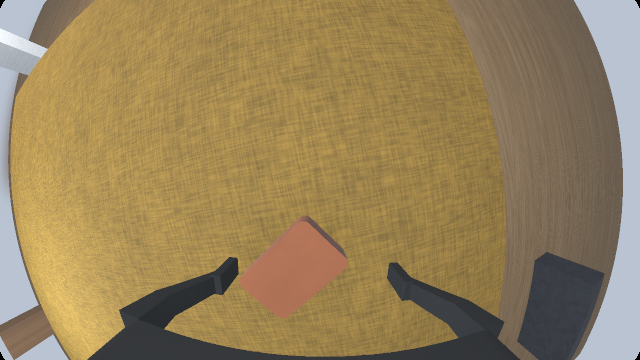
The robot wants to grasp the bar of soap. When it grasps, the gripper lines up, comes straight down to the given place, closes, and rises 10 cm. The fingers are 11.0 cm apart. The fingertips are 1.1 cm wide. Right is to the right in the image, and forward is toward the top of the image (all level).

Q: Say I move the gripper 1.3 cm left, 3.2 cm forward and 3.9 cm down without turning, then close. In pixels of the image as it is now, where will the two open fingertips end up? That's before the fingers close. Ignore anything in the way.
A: (236, 213) and (362, 218)

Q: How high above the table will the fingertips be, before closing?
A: 1.1 cm

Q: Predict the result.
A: It slips out as the fingers close.

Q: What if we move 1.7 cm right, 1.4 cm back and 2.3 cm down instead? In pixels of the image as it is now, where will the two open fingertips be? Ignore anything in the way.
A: (268, 272) and (396, 273)

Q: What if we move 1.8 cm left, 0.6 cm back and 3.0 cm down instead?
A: (230, 257) and (356, 263)

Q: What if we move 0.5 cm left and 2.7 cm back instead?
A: (236, 296) and (378, 301)
